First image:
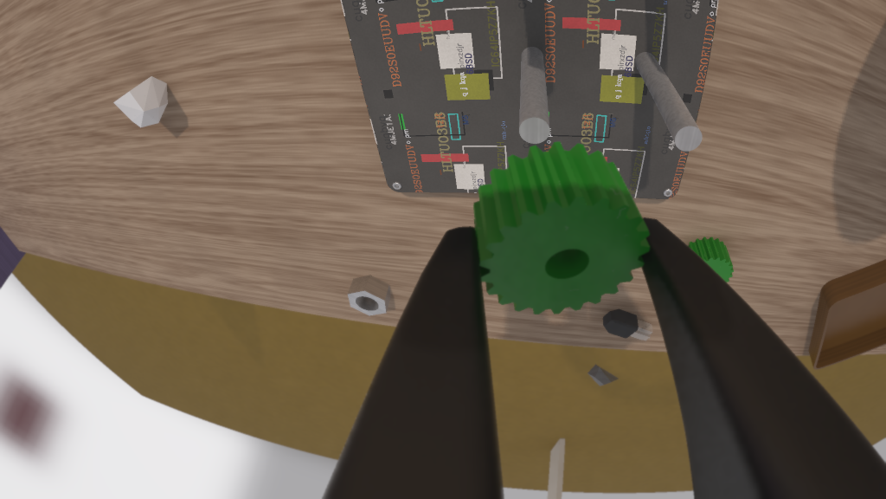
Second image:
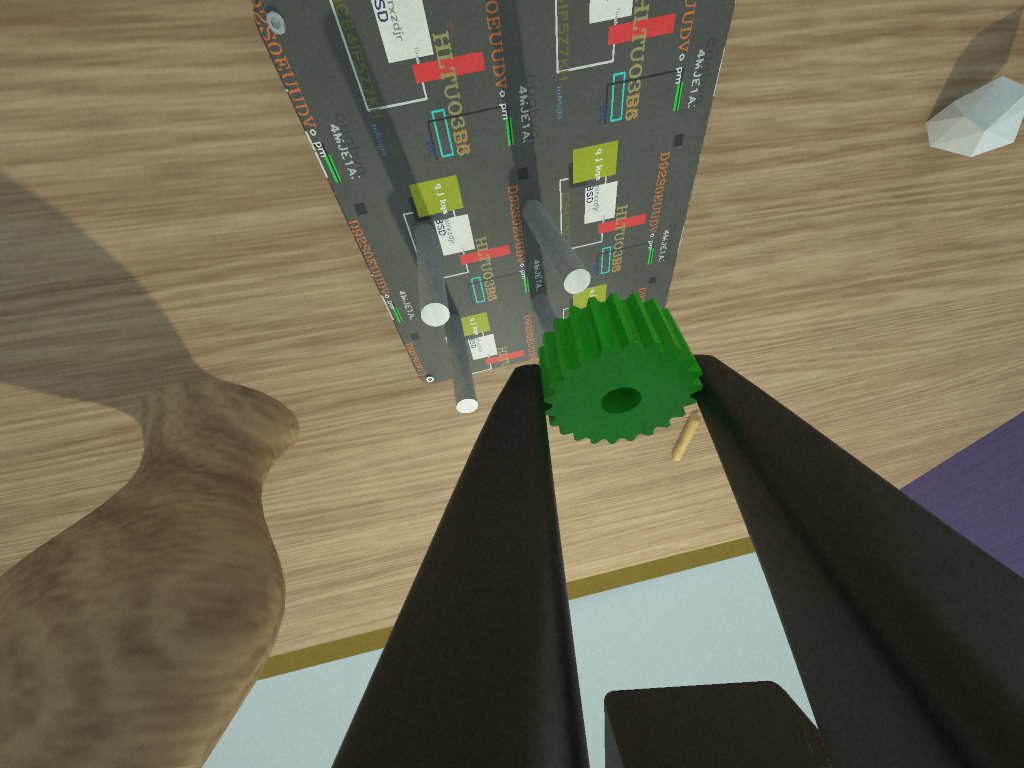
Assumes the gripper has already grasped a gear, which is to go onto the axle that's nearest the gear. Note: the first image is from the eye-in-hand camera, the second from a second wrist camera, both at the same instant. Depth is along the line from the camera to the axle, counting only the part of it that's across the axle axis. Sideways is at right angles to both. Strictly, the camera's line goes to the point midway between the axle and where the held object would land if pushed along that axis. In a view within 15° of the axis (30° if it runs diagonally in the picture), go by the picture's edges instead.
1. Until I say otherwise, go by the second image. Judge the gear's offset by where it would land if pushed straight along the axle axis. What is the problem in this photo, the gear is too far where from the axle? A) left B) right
A
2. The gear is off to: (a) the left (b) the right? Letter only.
a
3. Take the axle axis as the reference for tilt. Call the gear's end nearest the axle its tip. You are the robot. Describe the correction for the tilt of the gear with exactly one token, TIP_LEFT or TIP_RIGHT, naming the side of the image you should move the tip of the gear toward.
TIP_LEFT
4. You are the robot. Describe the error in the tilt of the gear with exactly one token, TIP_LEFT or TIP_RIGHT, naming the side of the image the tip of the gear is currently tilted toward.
TIP_RIGHT
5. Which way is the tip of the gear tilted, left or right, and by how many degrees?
Right, 9 degrees
